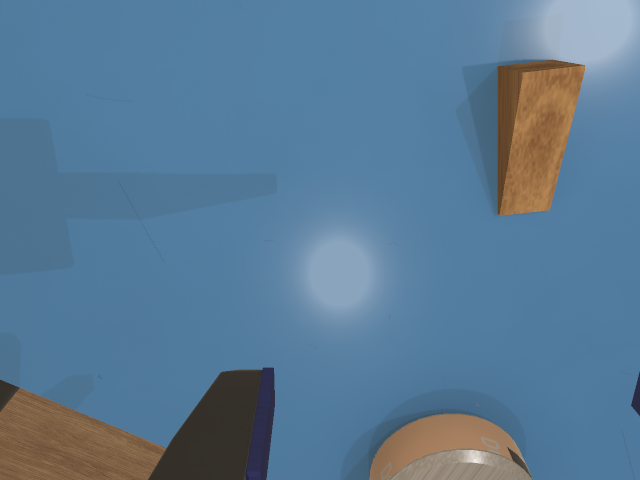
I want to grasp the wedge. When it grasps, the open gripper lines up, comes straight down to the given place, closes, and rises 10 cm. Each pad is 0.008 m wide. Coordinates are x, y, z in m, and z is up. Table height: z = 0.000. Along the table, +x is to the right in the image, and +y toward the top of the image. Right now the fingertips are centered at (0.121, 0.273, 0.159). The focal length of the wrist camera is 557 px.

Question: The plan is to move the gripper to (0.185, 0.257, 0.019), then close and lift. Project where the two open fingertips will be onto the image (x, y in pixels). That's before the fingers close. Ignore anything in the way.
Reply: (450, 218) and (604, 218)

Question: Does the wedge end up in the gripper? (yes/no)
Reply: no

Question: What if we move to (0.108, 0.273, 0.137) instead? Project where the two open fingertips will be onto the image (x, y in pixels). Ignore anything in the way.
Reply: (224, 323) and (523, 324)
